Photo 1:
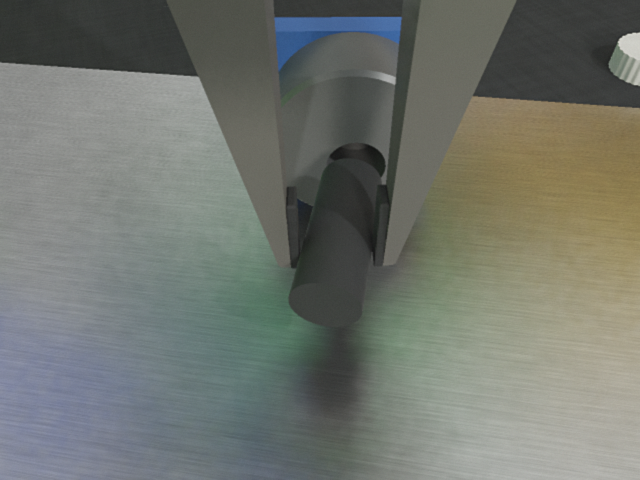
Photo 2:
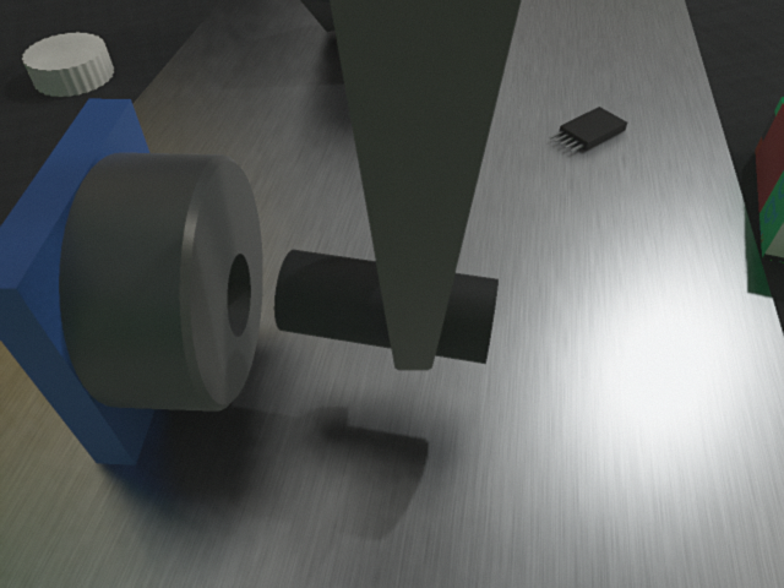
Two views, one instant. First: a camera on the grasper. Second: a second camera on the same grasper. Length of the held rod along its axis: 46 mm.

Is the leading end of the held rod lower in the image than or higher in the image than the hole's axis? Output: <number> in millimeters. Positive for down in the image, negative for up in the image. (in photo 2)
-1
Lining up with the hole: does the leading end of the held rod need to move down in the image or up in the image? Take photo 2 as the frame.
Down
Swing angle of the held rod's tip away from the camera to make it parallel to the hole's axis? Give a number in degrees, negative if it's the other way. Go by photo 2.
-5
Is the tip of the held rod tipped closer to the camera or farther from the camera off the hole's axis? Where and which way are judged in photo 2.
Farther
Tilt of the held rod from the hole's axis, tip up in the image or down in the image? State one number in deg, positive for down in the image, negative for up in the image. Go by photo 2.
-7
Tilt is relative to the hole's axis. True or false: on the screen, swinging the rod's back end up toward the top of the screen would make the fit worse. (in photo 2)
False
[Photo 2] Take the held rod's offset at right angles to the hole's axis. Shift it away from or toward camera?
Away
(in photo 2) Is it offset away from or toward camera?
Toward
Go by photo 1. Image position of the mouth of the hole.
[355, 166]
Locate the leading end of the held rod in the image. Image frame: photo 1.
[351, 182]
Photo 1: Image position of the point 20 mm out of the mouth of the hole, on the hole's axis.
[357, 210]
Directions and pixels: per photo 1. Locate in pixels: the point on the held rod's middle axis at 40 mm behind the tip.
[328, 288]
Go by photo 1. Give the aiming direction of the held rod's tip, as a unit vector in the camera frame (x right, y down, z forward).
[0.18, -0.74, 0.65]
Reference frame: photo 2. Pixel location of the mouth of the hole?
[239, 295]
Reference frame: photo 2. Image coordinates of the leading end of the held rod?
[288, 290]
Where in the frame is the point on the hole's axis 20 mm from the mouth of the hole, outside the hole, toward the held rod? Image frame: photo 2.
[325, 297]
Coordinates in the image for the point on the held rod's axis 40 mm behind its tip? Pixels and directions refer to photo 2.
[466, 317]
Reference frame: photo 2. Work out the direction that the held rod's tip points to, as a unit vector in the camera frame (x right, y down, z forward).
[-0.98, -0.15, 0.13]
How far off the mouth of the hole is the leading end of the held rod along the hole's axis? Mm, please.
12 mm
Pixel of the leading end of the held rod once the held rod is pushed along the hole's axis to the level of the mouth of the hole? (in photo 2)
[234, 288]
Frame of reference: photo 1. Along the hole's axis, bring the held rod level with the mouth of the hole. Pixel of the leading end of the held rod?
[350, 156]
